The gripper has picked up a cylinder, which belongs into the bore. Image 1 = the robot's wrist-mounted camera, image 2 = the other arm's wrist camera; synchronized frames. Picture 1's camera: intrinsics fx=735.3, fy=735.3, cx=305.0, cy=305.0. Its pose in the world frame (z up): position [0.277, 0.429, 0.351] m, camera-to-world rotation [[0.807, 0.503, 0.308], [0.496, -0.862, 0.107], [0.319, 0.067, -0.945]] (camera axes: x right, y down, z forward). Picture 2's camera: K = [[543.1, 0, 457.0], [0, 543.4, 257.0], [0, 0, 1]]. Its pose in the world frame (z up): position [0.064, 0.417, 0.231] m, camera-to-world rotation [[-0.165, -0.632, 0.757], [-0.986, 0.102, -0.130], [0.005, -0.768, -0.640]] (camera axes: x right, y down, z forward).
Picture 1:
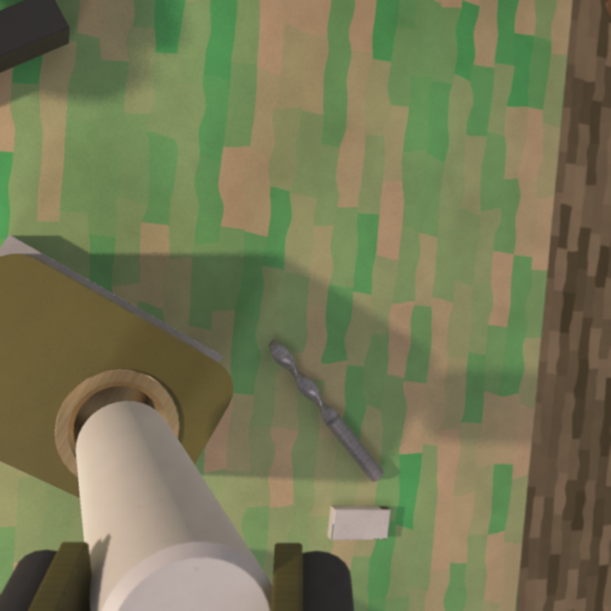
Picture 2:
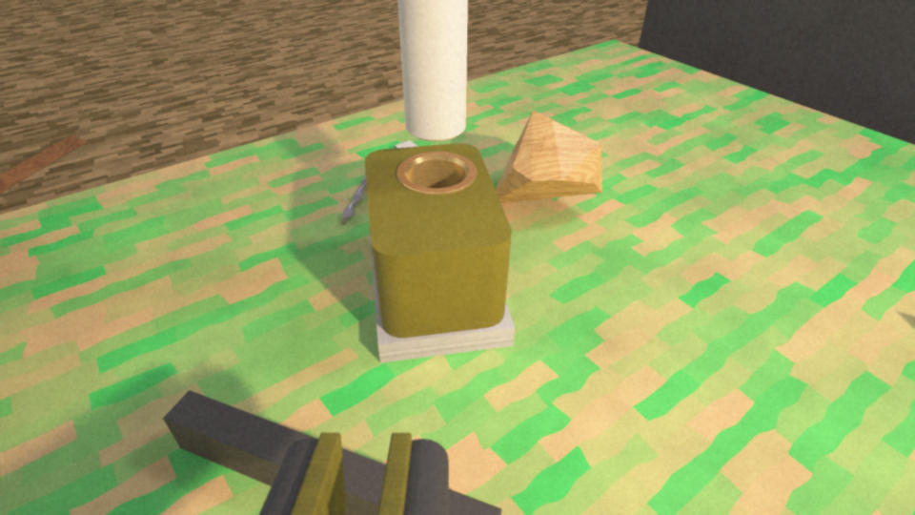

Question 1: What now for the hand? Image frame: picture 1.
It's lined up and straight, so guide it straight in.
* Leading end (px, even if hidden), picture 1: (124, 446)
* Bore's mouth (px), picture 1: (118, 429)
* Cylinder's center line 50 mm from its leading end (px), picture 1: (140, 491)
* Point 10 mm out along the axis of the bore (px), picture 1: (121, 436)
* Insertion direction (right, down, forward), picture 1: [-0.32, -0.07, 0.95]
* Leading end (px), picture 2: (435, 129)
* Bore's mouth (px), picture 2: (436, 170)
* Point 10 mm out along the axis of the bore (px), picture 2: (436, 155)
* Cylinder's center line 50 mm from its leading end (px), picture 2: (433, 32)
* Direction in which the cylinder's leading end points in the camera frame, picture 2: [0.00, 0.77, 0.64]
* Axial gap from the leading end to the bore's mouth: 26 mm
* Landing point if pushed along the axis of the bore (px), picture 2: (436, 170)
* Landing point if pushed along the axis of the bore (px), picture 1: (118, 429)
